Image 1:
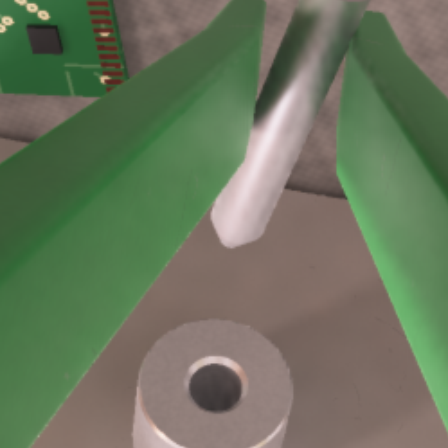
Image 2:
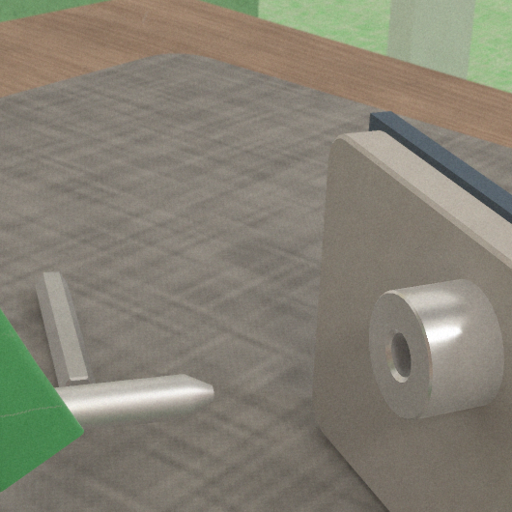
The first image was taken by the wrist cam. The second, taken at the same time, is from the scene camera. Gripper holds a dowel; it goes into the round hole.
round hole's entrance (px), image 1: [216, 384]
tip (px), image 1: [229, 239]
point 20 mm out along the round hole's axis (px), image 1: [229, 305]
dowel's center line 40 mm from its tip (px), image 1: [322, 26]
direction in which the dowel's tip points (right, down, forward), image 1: [-0.30, 0.71, 0.63]
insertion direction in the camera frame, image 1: [-0.14, 0.74, 0.66]
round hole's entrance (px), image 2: [398, 355]
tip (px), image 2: [212, 393]
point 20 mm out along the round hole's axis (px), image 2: [293, 375]
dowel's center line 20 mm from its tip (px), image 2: [86, 407]
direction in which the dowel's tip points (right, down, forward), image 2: [0.94, -0.07, 0.34]
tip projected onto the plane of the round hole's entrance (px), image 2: [401, 358]
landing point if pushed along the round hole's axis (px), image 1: [206, 384]

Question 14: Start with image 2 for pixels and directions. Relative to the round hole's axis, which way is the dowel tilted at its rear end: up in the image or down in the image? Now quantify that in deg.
up, 4°

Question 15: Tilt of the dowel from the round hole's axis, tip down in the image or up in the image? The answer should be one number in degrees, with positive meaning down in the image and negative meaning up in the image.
4

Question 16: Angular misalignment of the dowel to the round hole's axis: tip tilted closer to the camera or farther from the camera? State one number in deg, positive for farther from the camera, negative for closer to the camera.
-8

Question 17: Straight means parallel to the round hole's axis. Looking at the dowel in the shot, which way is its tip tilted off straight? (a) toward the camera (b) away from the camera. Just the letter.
a

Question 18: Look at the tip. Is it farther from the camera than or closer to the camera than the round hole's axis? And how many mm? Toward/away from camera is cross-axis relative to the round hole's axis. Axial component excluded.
closer, 1.3 mm

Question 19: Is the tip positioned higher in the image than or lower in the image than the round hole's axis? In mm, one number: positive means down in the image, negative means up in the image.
0.5

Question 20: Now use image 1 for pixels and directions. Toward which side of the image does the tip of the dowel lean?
Left

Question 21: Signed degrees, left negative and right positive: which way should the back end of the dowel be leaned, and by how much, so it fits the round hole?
-9°
